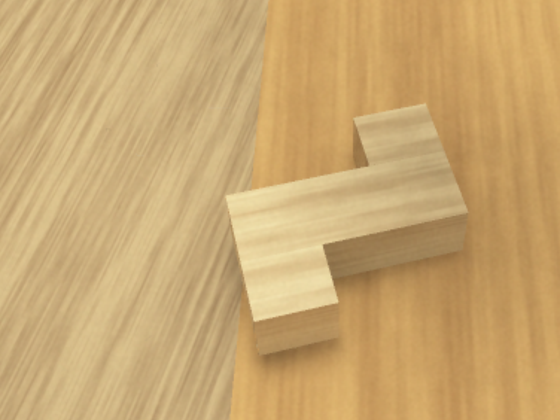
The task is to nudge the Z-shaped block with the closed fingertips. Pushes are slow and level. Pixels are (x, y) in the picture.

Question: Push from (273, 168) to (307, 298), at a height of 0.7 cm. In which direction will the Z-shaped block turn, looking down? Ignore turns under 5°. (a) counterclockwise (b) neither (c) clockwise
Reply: a
